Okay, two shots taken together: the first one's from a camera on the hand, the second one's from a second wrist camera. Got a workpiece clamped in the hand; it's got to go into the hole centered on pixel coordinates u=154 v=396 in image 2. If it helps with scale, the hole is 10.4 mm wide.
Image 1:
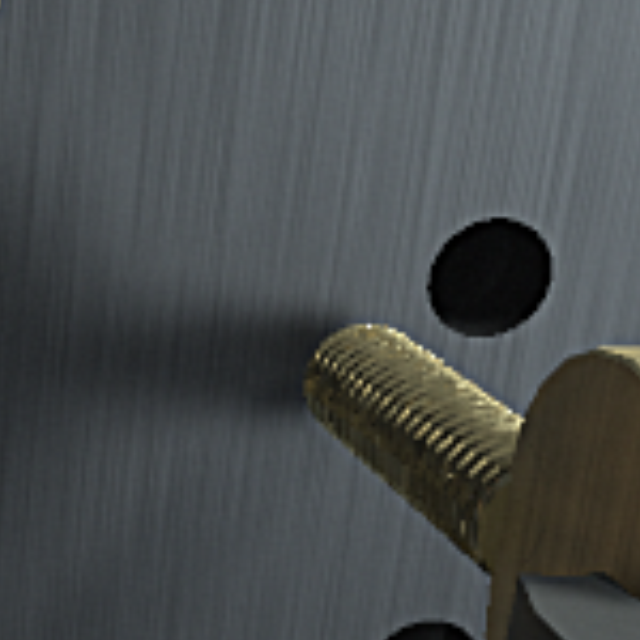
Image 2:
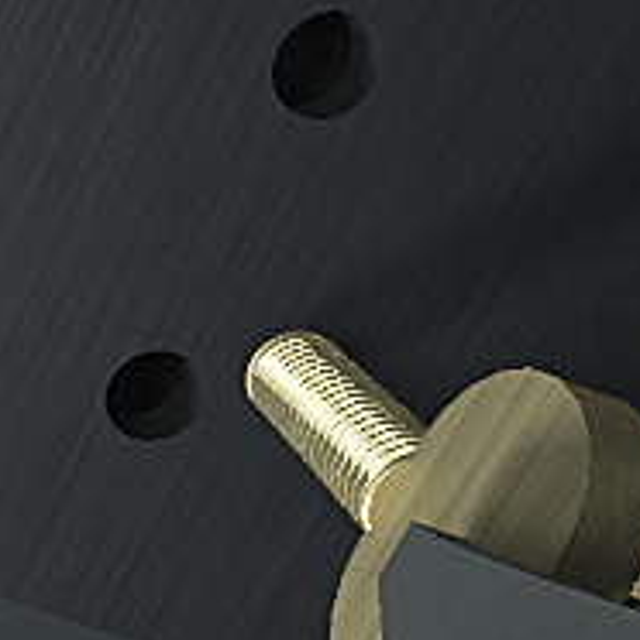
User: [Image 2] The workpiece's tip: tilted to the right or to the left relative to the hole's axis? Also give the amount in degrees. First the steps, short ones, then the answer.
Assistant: Tip at (293, 373)
30 mm back along its center line: (417, 499)
If it were straight, that would be at (420, 501)
The difference has a component of 3.2 px to the left
At about 12.24 px/mm, that's 3.2 / 12.24 = 0.3 mm
Its back end leans asin(0.3 / 30) = 1° that way, so its tip points to the right
Final answer: right, 1°
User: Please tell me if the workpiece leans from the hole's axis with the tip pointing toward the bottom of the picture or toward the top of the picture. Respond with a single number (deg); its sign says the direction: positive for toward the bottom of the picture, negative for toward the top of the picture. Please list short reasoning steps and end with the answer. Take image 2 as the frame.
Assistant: Tip at (293, 373)
30 mm back along its center line: (417, 499)
If it were straight, that would be at (420, 501)
The difference has a component of 1.4 px toward the top of the picture
At about 10.98 px/mm, that's 1.4 / 10.98 = 0.1 mm
Its back end leans asin(0.1 / 30) = 0° that way
Final answer: 0
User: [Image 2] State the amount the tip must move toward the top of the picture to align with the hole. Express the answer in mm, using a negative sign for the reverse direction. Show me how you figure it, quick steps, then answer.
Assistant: Tip at (293, 373), hole at (154, 396)
Gap along the axis ≈ 2.7 mm
Pushed straight in, it lands at (284, 364)
Its miss has a component of 34.4 px toward the top of the picture
Scale that way ≈ 8.85 px/mm
Offset = 34.4 / 8.85 = 3.9 mm
Final answer: -3.9
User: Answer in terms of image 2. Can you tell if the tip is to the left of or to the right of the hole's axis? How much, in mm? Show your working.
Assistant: Tip at (293, 373), hole at (154, 396)
Gap along the axis ≈ 2.7 mm
Pushed straight in, it lands at (284, 364)
Its miss has a component of 124.5 px to the right
Scale that way ≈ 9.58 px/mm
Offset = 124.5 / 9.58 = 13.0 mm
Final answer: right, 13.0 mm
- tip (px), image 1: (359, 378)
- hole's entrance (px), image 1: (490, 278)
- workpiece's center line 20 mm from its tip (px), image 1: (468, 465)
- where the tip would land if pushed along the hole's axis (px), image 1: (346, 368)
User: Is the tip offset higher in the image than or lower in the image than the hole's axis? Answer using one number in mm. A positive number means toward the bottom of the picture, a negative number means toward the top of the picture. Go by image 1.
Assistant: 7.9
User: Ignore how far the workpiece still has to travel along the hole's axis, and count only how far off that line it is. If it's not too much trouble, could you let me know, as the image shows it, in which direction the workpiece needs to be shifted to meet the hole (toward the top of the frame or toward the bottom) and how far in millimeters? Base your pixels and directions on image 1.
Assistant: Toward the top of the frame, 7.9 mm
